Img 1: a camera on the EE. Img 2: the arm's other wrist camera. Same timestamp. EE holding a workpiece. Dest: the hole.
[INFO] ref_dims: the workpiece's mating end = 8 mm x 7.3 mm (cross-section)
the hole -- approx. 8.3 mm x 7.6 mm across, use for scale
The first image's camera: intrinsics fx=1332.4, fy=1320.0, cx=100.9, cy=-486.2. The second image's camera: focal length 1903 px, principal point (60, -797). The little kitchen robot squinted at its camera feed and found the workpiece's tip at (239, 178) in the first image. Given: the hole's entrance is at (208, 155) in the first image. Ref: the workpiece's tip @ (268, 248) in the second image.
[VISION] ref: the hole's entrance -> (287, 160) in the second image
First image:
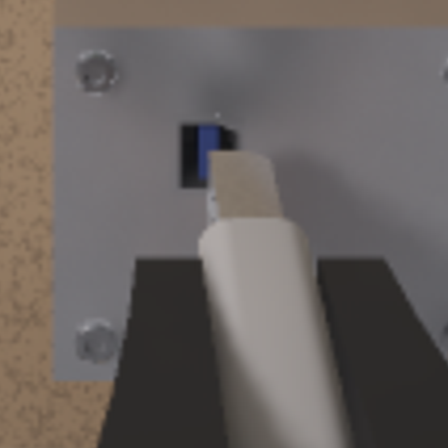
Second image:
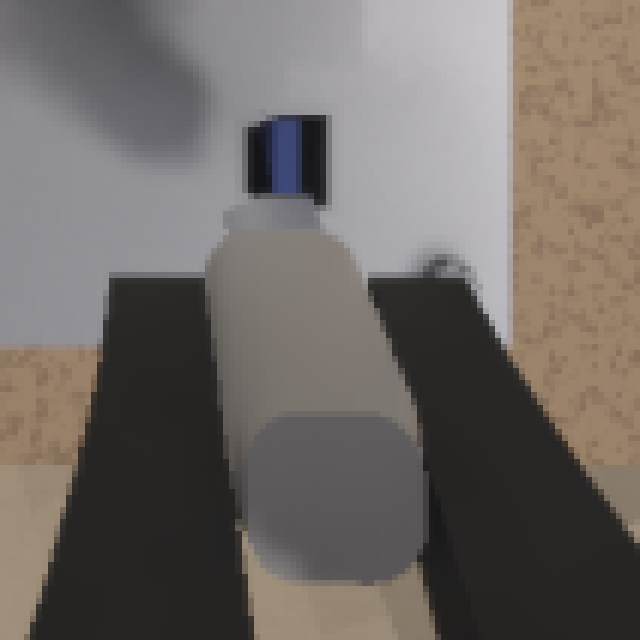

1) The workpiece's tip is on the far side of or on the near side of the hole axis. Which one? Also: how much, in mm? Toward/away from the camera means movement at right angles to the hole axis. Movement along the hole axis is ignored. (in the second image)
1.6 mm to the far side
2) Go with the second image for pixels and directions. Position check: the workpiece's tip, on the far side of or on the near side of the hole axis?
Far side
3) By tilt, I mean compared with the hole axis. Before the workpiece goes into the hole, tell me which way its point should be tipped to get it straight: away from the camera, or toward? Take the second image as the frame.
Toward
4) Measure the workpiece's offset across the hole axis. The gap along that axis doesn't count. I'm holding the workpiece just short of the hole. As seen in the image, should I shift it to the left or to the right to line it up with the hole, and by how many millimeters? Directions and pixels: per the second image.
To the right, 3.2 mm
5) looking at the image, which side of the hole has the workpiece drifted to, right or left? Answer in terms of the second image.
left
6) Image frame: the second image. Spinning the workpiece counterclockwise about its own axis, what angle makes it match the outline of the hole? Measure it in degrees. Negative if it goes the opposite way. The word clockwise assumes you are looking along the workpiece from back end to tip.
0
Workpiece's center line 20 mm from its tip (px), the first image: (262, 312)
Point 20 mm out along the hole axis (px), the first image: (223, 243)
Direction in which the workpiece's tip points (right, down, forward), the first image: [-0.02, -0.21, 0.98]
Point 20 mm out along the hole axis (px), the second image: (317, 288)
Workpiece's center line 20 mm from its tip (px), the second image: (292, 339)
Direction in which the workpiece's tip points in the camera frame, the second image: [0.02, 0.21, 0.98]
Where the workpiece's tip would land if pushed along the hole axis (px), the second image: (255, 185)
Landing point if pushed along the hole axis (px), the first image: (230, 138)
